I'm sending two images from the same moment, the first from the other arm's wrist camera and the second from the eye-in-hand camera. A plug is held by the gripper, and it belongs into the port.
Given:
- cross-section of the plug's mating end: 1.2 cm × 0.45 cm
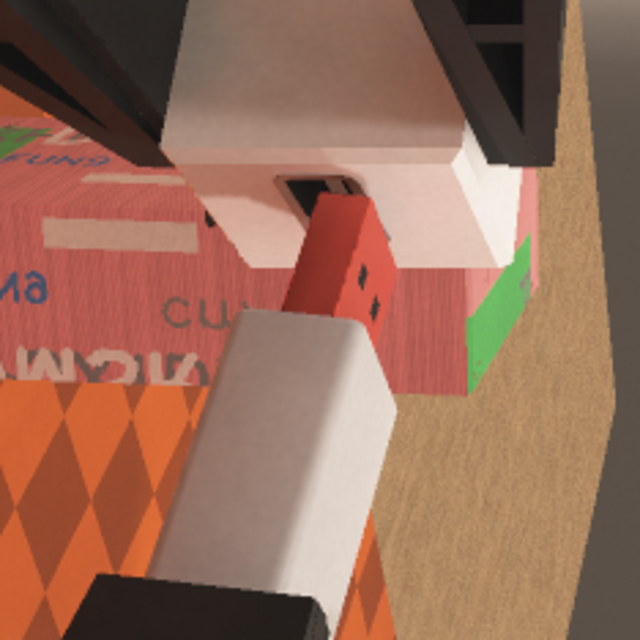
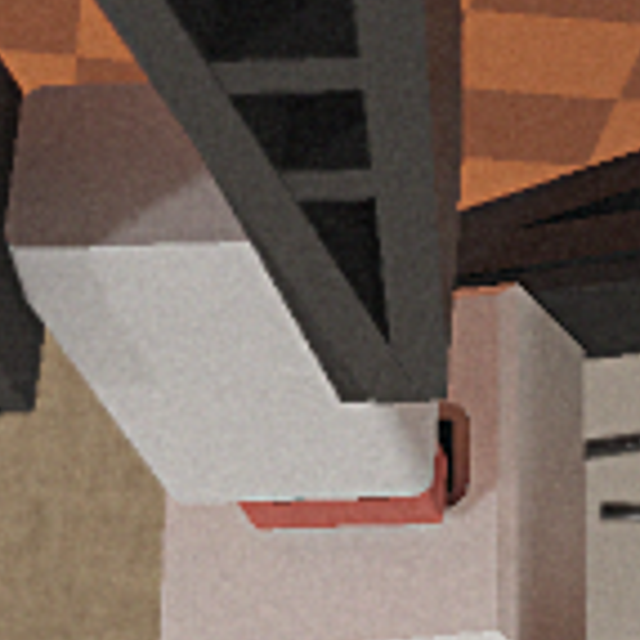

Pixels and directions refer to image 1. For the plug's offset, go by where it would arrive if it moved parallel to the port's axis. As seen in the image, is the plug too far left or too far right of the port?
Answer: Too far right

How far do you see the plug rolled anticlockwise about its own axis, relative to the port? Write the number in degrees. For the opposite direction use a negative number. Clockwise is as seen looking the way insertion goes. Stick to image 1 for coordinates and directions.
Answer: -1

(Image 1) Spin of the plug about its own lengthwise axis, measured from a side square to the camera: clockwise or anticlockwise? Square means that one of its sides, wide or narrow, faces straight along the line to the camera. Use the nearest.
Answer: Anticlockwise

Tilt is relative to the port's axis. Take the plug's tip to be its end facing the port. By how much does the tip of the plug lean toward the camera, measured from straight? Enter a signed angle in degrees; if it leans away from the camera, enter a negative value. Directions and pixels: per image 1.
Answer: -6°

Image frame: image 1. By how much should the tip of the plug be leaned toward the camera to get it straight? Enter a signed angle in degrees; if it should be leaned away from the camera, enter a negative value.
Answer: 6°

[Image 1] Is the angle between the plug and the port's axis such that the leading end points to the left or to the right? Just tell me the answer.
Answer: Right

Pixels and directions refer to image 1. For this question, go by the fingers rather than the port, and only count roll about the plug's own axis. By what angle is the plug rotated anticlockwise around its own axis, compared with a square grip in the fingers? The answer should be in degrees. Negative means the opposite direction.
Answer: 0

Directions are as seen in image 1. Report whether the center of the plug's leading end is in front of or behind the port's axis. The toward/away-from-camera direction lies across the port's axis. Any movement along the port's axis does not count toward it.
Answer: In front

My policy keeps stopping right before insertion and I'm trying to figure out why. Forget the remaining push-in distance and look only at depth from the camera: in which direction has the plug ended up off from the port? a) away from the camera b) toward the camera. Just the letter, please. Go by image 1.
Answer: b
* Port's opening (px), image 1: (333, 210)
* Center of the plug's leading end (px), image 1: (360, 231)
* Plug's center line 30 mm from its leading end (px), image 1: (254, 571)
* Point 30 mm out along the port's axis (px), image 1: (281, 565)
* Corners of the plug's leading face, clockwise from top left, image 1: (318, 189), (373, 195), (399, 270), (347, 264)
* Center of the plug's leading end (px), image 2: (351, 494)
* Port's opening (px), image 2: (360, 464)
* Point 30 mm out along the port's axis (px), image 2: (169, 324)
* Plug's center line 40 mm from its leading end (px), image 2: (186, 218)
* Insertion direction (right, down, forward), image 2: [0.15, 0.34, 0.93]
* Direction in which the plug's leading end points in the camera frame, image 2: [0.02, 0.45, 0.89]
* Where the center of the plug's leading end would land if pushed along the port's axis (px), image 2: (362, 502)
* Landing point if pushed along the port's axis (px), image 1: (363, 209)

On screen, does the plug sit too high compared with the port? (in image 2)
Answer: No

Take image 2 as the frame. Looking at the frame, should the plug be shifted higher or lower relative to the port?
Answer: Higher

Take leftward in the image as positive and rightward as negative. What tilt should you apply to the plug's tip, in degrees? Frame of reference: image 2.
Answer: -8°

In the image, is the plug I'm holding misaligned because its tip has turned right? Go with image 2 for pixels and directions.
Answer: No

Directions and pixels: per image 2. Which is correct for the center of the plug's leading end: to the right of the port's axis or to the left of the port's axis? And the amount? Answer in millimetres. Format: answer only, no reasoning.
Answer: Right, 0.3 mm

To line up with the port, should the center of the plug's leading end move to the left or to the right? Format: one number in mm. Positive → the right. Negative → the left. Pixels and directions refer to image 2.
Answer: -0.3
